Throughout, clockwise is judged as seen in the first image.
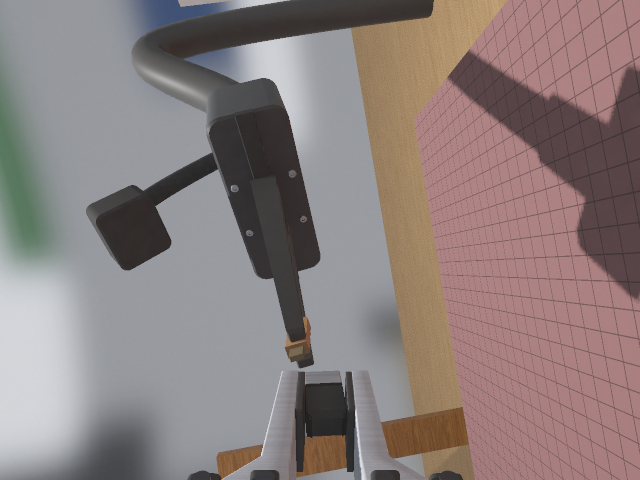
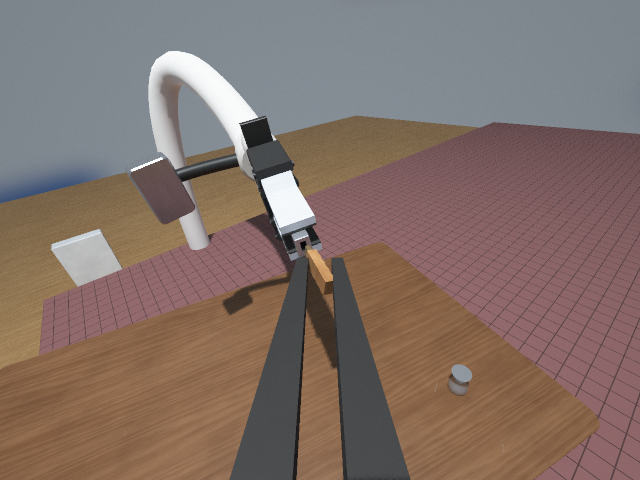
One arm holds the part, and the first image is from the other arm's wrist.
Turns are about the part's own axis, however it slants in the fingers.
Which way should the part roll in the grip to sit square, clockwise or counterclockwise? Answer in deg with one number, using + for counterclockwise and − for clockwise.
-6
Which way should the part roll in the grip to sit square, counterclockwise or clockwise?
clockwise
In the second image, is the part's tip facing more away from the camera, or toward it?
away
